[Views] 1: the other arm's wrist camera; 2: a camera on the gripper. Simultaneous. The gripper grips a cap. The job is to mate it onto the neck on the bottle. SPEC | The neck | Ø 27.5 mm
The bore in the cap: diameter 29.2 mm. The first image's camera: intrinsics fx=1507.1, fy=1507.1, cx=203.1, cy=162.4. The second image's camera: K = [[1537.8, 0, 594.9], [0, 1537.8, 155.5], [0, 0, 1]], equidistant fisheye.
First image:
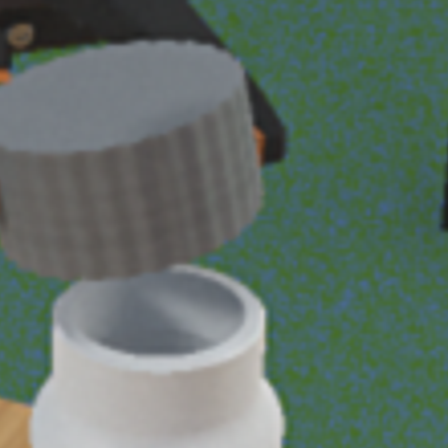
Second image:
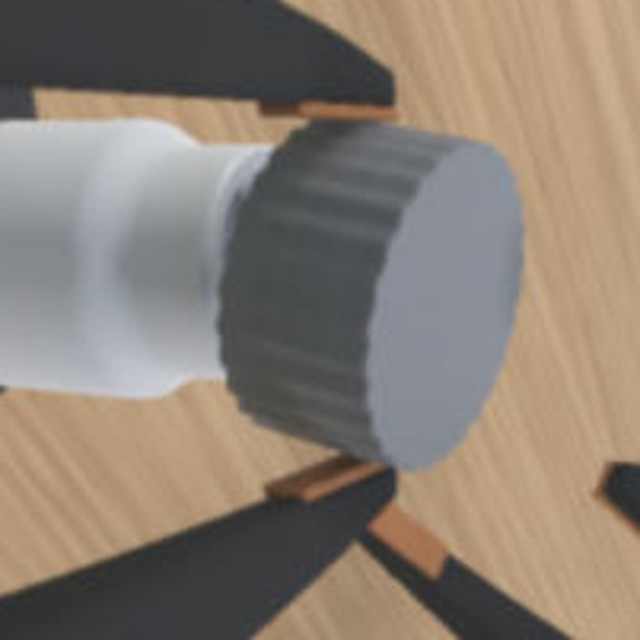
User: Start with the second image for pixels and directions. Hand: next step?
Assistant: Swing the cap's back end 10° up in the image and 3° away from the camera, pivoting on its leading end. Shift the cap 1.0 mm up in the image and 8.5 mm away from the camera. Then slide it straight on.
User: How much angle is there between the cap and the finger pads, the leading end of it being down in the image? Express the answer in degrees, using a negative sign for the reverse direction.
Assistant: -10
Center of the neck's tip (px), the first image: x=158, y=310
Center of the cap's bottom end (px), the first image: x=131, y=213
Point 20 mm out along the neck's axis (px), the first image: x=160, y=169
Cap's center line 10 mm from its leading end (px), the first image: x=117, y=144
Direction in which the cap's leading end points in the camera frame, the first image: [0.16, 0.90, 0.42]
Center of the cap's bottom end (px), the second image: x=310, y=273
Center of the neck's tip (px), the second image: x=267, y=263
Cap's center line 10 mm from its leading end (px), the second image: x=391, y=293
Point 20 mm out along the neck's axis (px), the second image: x=426, y=268
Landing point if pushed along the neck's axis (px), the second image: x=230, y=270
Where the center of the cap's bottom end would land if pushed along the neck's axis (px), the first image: x=131, y=281
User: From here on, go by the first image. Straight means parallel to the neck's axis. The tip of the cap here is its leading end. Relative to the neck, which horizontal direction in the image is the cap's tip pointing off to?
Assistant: Right
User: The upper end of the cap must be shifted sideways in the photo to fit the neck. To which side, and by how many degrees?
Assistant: Right, 11°
